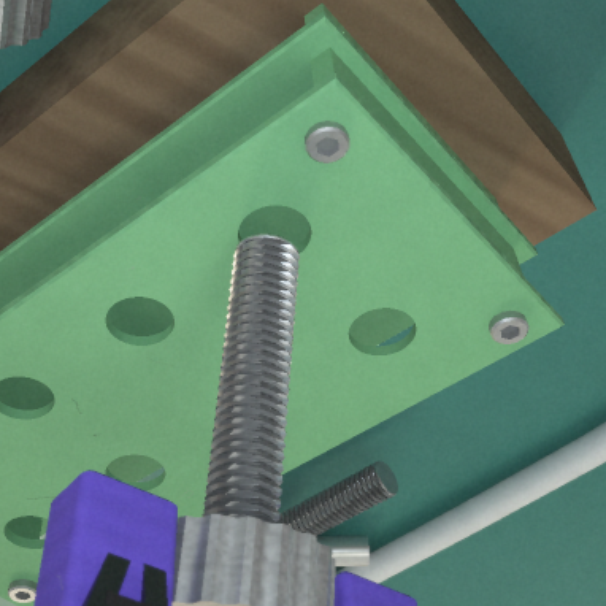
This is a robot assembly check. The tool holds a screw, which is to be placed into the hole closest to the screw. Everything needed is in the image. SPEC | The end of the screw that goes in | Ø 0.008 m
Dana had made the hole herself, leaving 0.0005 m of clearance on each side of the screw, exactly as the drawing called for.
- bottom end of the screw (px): (267, 252)
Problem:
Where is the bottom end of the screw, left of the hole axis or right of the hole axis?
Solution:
left
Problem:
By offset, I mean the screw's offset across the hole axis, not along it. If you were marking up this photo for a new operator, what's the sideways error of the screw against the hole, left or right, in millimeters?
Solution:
Left, 1.0 mm
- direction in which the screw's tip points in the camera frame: [0.09, -0.77, 0.63]
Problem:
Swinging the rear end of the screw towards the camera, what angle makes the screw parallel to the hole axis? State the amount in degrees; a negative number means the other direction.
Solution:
13
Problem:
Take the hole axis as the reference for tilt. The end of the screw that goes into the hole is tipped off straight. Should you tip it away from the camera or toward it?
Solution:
away
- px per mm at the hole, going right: 8.3
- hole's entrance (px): (274, 234)
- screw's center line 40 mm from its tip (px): (234, 588)
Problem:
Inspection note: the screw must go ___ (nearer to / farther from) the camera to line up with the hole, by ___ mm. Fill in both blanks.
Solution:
Nearer to, 1.7 mm
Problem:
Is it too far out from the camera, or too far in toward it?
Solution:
Too far out from the camera, 1.7 mm.
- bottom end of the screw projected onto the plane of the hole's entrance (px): (266, 245)
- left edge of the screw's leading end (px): (235, 250)
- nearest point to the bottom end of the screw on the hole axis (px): (275, 240)
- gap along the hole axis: 1.2 mm
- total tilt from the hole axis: 15°
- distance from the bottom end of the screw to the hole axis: 2.0 mm
